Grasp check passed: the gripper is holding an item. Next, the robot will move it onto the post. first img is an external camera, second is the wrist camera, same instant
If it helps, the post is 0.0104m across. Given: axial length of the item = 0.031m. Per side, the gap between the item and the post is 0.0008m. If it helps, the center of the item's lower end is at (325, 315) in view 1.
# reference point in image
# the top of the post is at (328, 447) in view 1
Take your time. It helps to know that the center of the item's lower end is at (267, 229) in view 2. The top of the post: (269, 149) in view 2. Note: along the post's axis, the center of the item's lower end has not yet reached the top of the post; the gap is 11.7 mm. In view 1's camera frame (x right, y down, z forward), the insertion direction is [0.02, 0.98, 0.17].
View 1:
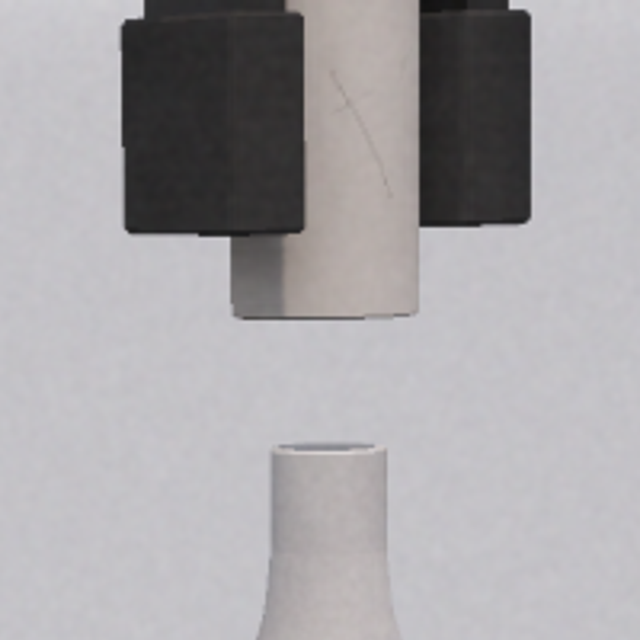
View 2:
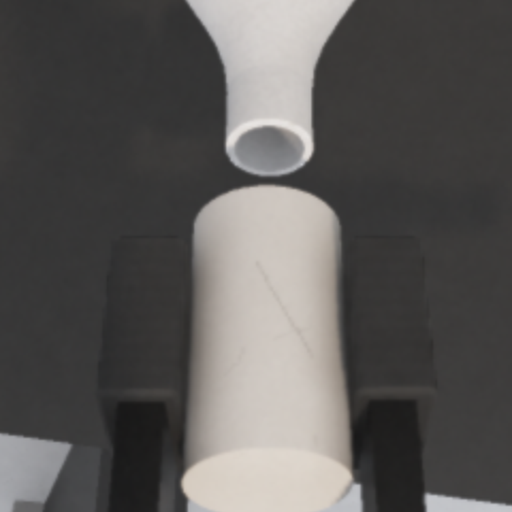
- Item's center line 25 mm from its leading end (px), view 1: (323, 29)
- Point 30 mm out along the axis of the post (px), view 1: (327, 106)
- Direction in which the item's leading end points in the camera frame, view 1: [0.02, 0.98, 0.18]
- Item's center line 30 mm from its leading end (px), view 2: (267, 471)
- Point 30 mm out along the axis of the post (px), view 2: (268, 365)
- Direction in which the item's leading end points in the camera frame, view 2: [-0.02, -0.81, 0.59]
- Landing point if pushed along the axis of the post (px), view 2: (267, 153)
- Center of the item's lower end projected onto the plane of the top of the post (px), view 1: (325, 446)

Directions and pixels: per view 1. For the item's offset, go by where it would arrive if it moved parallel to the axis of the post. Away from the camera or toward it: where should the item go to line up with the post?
Toward it

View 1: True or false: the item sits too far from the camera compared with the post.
True

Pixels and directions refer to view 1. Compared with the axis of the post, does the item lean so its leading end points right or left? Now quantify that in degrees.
0 deg

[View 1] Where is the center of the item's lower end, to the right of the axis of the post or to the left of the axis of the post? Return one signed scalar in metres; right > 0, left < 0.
-0.0002
